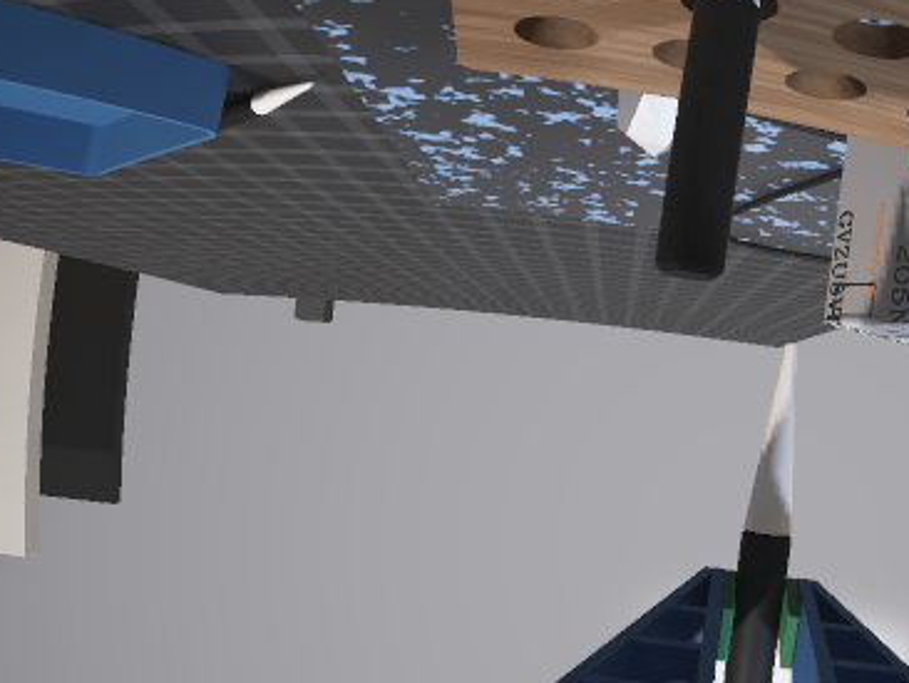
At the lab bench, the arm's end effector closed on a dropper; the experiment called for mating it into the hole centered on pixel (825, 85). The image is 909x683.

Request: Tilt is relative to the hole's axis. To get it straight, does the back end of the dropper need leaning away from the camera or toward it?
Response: Toward the camera
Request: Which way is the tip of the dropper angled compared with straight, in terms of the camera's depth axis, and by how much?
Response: Toward the camera, 2.2°
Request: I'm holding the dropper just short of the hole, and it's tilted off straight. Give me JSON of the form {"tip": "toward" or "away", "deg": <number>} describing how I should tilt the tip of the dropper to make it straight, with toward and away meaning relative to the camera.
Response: {"tip": "away", "deg": 2.2}
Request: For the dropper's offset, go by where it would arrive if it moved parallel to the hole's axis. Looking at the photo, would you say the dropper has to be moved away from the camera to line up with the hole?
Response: No
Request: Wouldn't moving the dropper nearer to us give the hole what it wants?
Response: Yes
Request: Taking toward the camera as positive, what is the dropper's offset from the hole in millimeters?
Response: -16.9 mm
